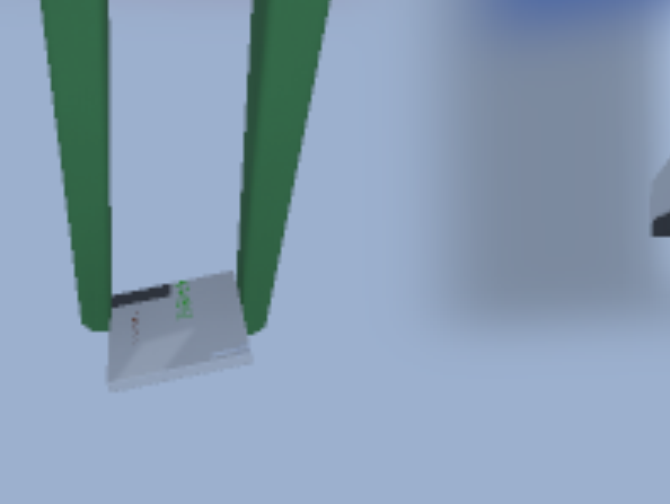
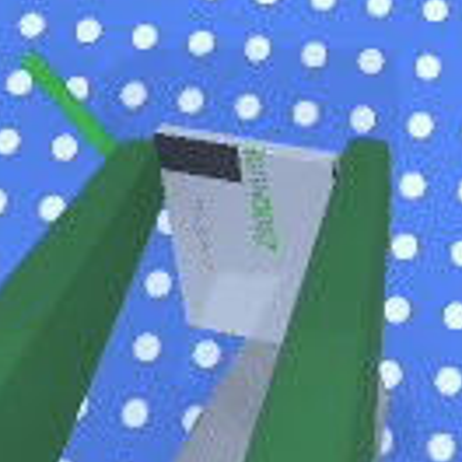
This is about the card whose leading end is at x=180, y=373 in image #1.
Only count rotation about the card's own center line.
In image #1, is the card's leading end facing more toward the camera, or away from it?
Toward
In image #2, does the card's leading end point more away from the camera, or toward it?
Away
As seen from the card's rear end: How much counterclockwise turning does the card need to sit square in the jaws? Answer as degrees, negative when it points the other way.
+14.4
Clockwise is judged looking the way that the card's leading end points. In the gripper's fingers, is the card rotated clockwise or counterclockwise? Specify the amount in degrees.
14.4 deg clockwise
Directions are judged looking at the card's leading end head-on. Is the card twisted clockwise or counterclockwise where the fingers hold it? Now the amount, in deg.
14.4 deg counterclockwise
